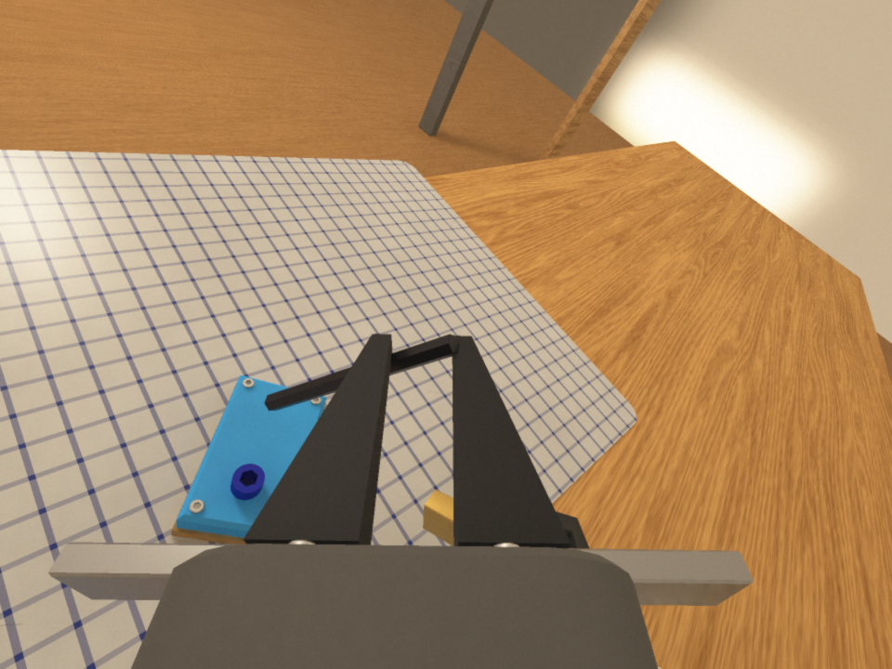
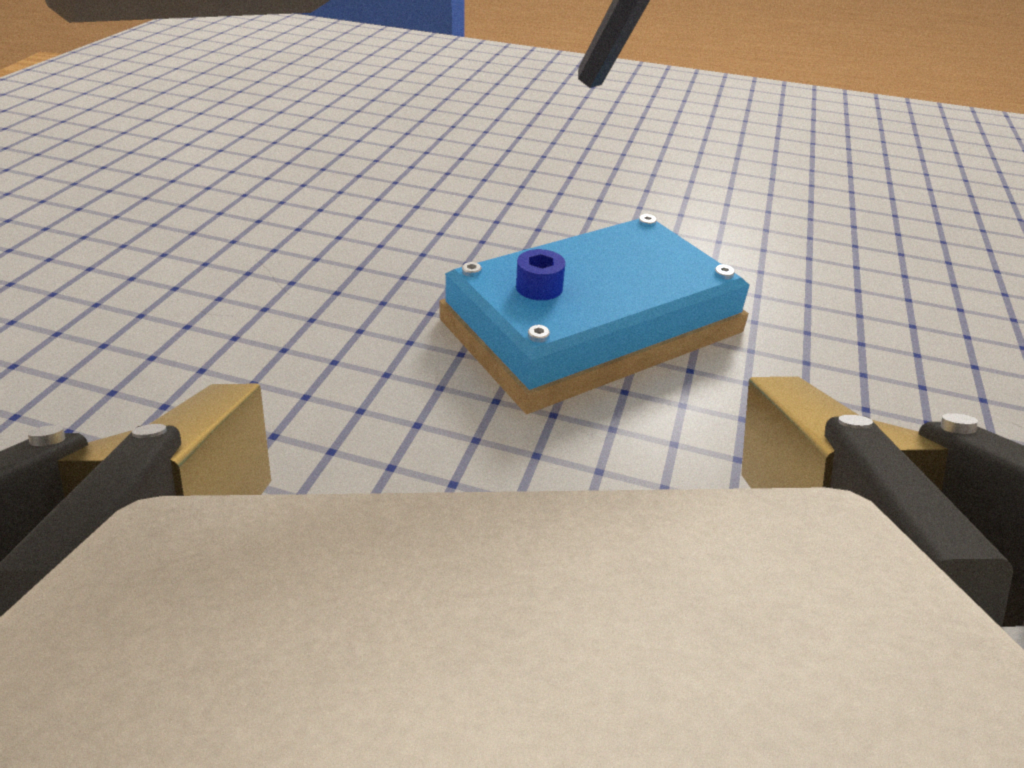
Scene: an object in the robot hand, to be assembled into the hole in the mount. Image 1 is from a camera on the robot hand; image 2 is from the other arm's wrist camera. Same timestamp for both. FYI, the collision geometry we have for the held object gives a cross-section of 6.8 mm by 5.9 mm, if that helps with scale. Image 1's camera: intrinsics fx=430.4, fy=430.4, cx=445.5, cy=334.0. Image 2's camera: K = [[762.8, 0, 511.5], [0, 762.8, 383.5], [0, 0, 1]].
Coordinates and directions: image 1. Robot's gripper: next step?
Swing the object's back end 34° left and 8° farther from the camera, pivoting on its bottom. Move the object 0.05 cm left and 0.98 cm closer to the camera. Then guide it straight in.
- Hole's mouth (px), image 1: [248, 478]
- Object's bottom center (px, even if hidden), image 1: [271, 403]
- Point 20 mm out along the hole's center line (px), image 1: [254, 457]
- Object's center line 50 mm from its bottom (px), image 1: [375, 369]
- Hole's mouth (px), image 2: [541, 261]
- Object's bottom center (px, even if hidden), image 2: [589, 77]
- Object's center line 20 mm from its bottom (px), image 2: [623, 14]
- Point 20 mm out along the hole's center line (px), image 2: [546, 191]
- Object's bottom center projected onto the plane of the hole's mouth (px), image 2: [571, 252]
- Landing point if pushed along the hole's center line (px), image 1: [256, 457]
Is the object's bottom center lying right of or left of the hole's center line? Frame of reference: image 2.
Right
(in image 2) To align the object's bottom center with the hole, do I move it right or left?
Left
